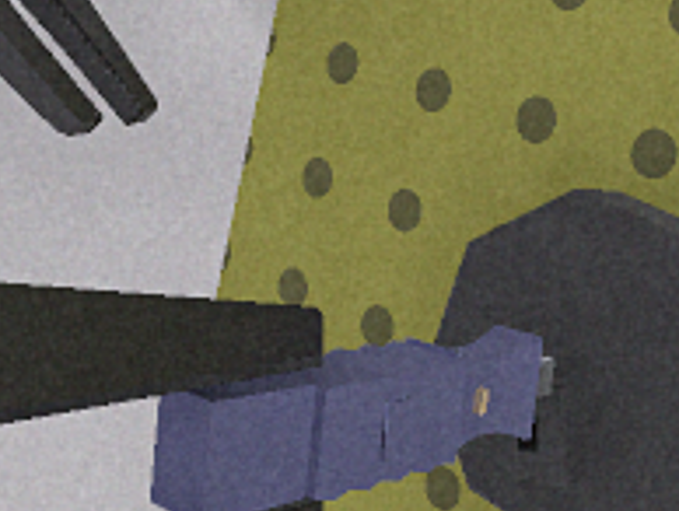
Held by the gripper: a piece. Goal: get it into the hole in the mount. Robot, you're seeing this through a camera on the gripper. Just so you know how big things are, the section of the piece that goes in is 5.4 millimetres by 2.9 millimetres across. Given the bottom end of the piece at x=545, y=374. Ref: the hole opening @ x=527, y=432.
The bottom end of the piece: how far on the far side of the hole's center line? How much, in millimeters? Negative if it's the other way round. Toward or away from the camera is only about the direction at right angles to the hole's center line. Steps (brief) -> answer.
Tip at x=545, y=374, hole at x=527, y=432
Gap along the axis ≈ 0.3 mm
Pushed straight in, it lands at x=546, y=374
Its miss has a component of 33.7 px nearer to the camera
Scale that way ≈ 5.5 px/mm
Offset = 33.7 / 5.5 = 6.1 mm
Answer: -6.1
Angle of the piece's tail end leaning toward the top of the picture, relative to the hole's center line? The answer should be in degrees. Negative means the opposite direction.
1
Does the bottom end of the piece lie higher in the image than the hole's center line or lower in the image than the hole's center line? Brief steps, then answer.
Tip at x=545, y=374, hole at x=527, y=432
Gap along the axis ≈ 0.3 mm
Pushed straight in, it lands at x=546, y=374
Its miss has a component of 50.8 px toward the top of the picture
Scale that way ≈ 6.61 px/mm
Offset = 50.8 / 6.61 = 7.7 mm
Answer: Higher
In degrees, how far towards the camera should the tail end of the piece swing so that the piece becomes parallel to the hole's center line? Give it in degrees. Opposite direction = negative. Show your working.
If it were straight, the piece would be seen about 32° from end-on
It's seen about 36° from end-on
Its tail end leans 36 - 32 = 4° further from the camera, so its tip points nearer to the camera
Answer: 4
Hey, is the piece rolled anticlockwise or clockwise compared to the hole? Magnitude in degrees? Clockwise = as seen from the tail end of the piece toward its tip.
Unclear from this view: somewhere between 30° clockwise and 1° clockwise. I'd look again from closer, or from another side.
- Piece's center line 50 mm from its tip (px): x=292, y=429
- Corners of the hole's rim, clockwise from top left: x=518, y=412, x=537, y=414, x=537, y=452, x=518, y=450
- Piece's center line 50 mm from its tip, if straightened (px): x=315, y=430
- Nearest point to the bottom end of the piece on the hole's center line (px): x=526, y=432
